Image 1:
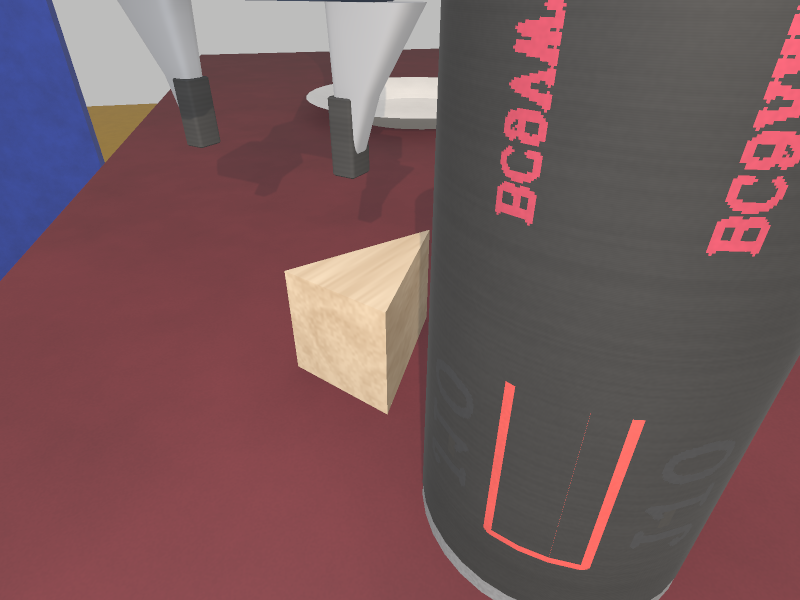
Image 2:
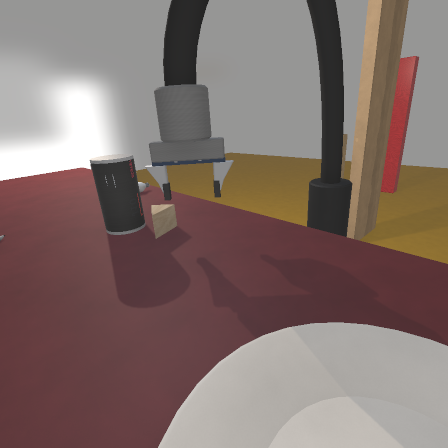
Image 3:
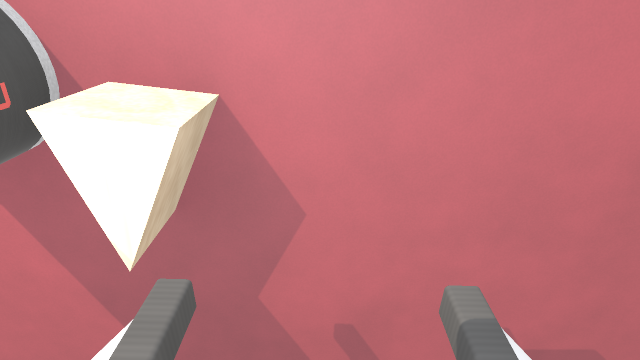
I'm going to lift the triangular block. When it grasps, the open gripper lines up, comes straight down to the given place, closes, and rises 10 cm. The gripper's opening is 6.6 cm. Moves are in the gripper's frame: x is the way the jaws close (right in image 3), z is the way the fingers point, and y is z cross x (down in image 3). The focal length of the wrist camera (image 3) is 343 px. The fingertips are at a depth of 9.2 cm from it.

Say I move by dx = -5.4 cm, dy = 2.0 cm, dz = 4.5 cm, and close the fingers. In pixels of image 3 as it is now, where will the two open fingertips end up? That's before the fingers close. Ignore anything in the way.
(106, 245) and (266, 249)

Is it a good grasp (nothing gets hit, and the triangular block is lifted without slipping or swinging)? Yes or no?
No

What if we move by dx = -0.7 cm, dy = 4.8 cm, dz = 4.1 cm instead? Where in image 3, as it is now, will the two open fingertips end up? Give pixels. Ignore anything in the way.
(225, 305) and (376, 309)

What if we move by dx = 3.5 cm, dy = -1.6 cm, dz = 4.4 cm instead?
(325, 171) and (509, 175)
